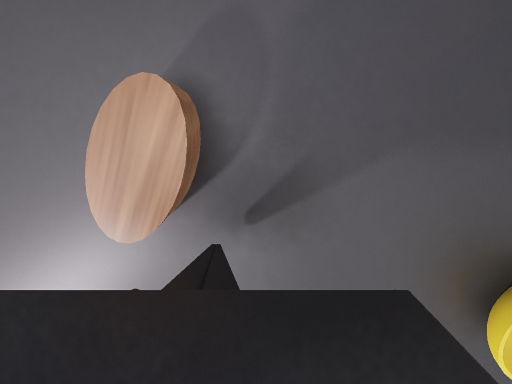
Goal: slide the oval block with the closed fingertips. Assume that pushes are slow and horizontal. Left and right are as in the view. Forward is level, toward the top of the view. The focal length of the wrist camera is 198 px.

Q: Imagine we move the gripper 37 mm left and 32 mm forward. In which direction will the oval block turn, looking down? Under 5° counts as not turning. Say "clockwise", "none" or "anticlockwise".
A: clockwise

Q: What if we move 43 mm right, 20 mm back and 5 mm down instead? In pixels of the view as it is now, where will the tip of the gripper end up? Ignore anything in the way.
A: [280, 269]

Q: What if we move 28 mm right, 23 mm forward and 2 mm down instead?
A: [261, 215]

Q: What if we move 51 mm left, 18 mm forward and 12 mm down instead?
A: [141, 216]

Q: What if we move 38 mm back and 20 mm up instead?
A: [214, 324]
